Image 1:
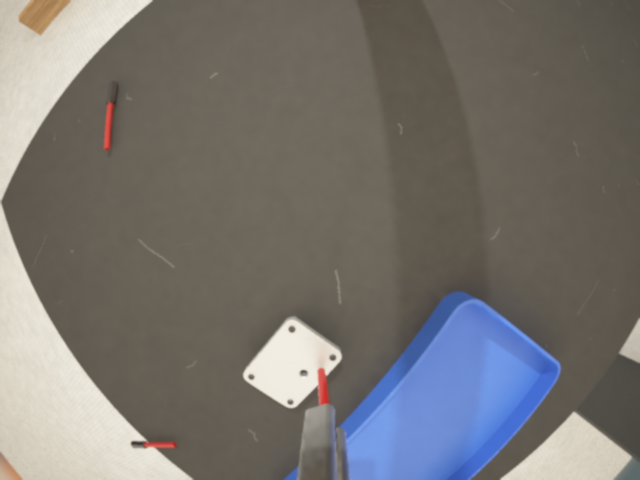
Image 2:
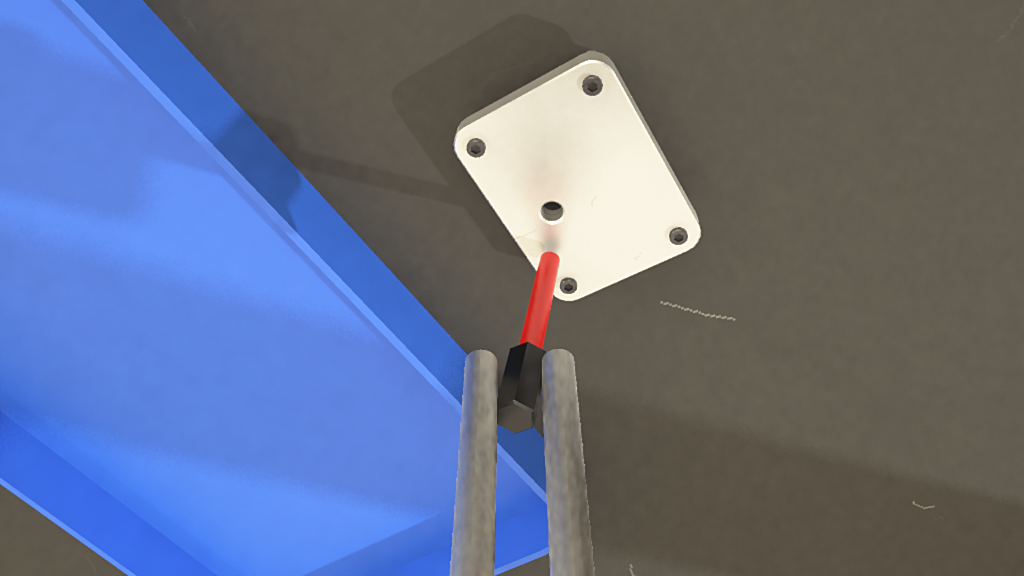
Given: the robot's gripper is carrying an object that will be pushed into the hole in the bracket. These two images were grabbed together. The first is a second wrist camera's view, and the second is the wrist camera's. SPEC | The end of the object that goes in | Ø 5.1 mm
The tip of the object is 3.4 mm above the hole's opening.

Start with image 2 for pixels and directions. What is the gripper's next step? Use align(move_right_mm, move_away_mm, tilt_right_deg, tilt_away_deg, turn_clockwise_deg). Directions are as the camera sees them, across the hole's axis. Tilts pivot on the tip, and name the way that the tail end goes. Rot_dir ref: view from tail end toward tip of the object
align(-0.4, -11.7, 5, -1, 0)
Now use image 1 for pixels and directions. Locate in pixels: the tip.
[321, 371]
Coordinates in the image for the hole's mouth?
[303, 373]
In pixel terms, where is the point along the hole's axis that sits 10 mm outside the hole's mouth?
[303, 381]
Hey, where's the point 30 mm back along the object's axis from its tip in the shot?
[324, 402]
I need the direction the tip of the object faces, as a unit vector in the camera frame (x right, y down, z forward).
[-0.06, -0.13, 0.99]
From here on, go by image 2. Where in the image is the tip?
[550, 260]
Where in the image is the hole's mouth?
[551, 212]
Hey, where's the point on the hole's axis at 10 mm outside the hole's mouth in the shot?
[550, 233]
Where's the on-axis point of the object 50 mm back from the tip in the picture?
[520, 391]
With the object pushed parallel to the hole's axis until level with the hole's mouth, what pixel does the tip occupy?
[550, 252]
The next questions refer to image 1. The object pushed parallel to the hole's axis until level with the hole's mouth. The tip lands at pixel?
[321, 368]
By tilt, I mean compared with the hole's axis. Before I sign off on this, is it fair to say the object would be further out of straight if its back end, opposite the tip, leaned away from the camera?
Yes
